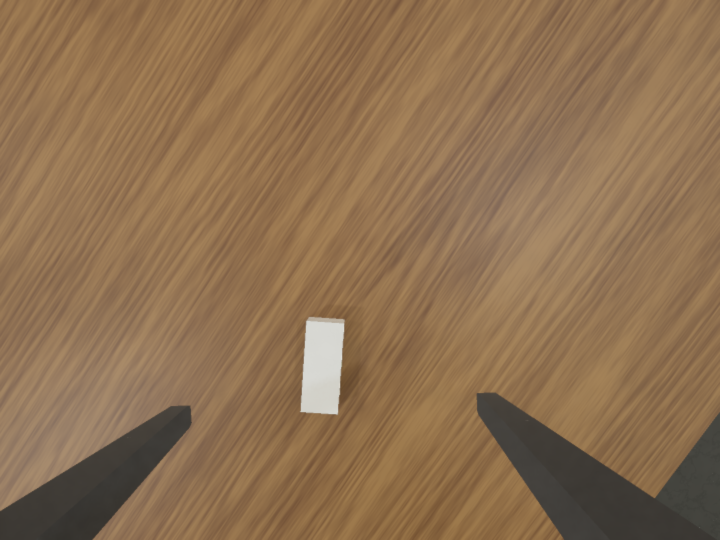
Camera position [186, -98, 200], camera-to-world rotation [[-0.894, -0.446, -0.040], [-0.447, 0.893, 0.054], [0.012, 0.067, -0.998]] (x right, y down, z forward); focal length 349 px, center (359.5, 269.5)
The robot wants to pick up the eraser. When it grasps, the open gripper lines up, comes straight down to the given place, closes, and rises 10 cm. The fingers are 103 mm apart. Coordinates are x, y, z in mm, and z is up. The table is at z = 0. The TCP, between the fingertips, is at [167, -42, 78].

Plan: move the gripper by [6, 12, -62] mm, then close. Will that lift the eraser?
No

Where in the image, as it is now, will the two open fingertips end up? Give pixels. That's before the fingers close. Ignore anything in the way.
[225, 374] and [417, 366]
